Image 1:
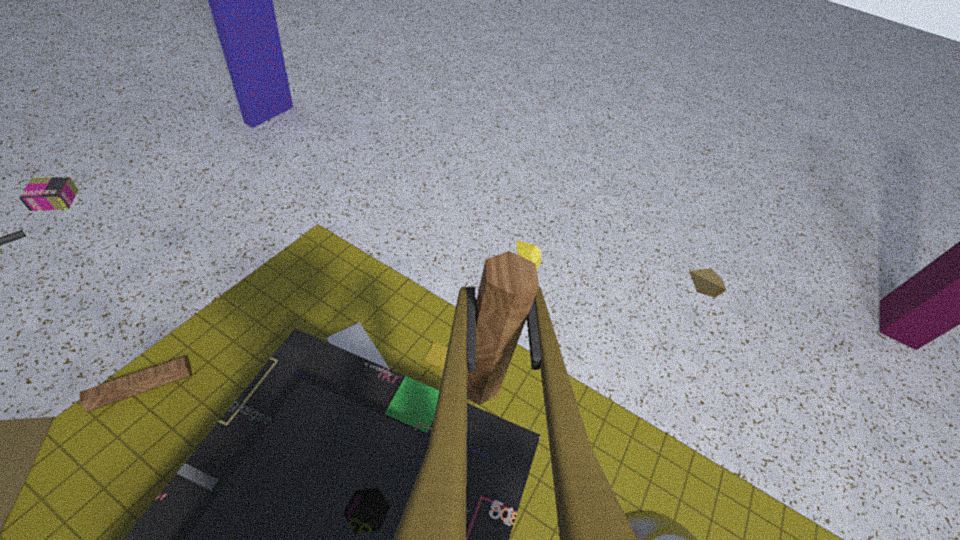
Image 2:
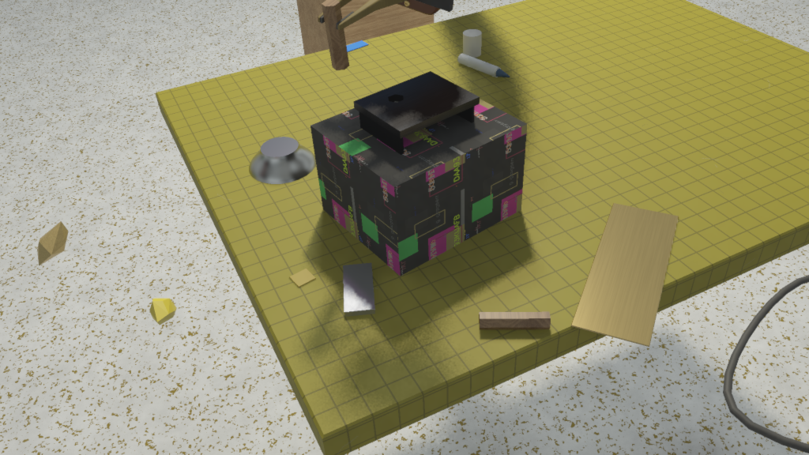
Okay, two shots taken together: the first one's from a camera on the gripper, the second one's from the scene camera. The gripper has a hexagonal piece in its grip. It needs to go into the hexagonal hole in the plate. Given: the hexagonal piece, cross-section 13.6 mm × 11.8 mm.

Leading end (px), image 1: (478, 384)
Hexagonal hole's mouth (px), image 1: (367, 510)
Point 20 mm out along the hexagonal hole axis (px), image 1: (363, 493)
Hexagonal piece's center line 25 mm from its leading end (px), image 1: (491, 339)
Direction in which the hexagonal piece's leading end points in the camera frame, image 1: [-0.15, 0.67, 0.73]
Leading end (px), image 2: (340, 66)
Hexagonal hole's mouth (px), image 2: (396, 98)
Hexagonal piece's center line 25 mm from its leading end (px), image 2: (336, 36)
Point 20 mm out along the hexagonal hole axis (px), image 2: (394, 76)
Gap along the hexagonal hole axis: 34.2 mm
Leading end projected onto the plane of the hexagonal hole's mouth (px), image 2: (345, 105)
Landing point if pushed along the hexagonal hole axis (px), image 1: (466, 426)

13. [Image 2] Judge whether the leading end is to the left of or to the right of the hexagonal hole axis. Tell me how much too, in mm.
Left, 41.9 mm

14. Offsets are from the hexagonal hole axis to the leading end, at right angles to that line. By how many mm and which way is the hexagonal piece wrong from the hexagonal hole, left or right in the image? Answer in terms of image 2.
41.9 mm left

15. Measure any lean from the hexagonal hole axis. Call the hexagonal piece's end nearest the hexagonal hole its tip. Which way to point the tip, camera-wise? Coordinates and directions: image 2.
Toward the camera.

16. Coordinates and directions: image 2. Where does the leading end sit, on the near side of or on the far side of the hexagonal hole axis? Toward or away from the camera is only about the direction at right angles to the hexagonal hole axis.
Near side

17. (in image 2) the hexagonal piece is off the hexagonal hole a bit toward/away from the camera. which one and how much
toward, 4.8 mm

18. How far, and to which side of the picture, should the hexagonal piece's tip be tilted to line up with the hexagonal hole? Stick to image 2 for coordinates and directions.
2° to the left

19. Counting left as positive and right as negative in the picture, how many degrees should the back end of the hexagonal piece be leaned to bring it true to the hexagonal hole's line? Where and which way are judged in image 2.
-2°

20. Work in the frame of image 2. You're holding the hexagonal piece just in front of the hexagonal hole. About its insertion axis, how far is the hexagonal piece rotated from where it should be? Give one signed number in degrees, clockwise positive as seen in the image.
-24°

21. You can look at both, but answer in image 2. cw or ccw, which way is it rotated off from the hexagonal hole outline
ccw

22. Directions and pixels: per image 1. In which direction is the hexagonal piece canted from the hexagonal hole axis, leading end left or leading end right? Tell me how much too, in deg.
Left, 1°

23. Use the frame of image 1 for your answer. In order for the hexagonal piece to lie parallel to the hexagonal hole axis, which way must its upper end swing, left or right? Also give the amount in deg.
Left, 1°
